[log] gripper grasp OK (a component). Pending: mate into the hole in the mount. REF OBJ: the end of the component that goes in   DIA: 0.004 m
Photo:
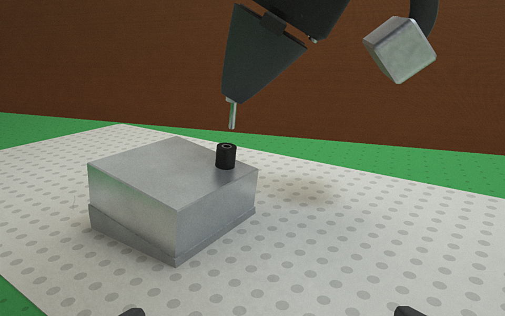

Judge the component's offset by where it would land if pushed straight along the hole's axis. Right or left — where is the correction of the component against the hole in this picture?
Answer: Left
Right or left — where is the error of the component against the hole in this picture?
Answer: Right
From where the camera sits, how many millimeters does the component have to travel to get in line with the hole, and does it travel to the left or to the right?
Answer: 2 mm, to the left
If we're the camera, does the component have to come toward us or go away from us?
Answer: toward us
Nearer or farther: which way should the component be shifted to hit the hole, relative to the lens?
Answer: Nearer
